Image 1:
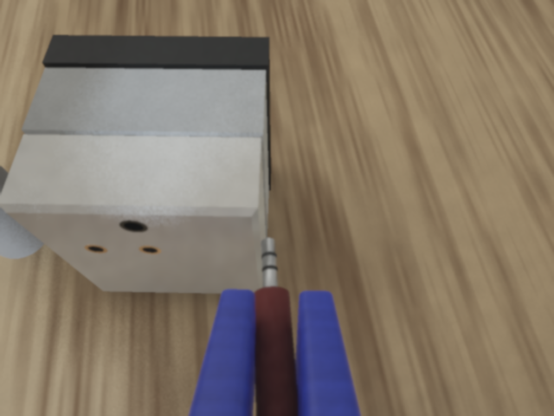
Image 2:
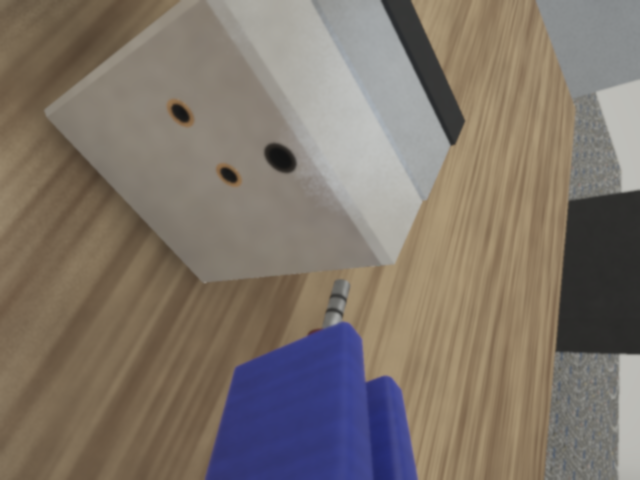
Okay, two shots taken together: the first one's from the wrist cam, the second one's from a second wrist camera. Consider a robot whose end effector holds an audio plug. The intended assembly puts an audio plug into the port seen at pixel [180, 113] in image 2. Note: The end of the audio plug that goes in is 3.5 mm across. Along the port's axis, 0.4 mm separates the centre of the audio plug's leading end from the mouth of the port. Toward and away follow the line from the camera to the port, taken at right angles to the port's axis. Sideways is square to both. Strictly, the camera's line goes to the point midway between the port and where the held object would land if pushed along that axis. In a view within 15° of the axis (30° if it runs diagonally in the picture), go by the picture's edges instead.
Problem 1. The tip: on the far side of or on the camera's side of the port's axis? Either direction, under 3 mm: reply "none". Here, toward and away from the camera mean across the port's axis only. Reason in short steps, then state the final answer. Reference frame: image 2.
Image 2: tip at (342, 282), port at (180, 113)
Image 1: tip at (268, 240), port at (96, 249)
Let g be the gap along the axis, d the offset away from image 2's camera, and s the offset to the right in image 2
s ≈ 42.9 mm
In image 2 it looks -0.5 mm out along the axis: 0.79 g + 0.58 d - 0.19 s = -0.5
In image 1 it looks 36.1 mm across the axis (right is positive): 0.79 d + 0.62 s = 36.1
Solving: g = 0.9 mm, d = 12.0 mm
Answer: far side
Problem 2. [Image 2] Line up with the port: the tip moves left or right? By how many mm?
left, 42.9 mm
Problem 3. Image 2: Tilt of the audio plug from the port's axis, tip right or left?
left
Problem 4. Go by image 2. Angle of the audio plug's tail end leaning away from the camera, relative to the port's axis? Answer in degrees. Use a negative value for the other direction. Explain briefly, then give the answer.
Tip at (342, 282)
10 mm back along its center line: (332, 323)
If it were straight, that would be at (322, 321)
The difference has a component of 3.5 px towards the camera
At about 2.79 px/mm, that's 3.5 / 2.79 = 1.3 mm
Its tail end leans asin(1.3 / 10) = 7° that way, so its tip points away from the camera
Answer: -7
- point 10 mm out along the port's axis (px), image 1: (87, 287)
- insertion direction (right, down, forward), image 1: [0.02, -0.88, 0.47]
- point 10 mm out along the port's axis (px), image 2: (144, 146)
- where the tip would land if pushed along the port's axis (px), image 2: (343, 281)
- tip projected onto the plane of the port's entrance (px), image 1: (268, 238)
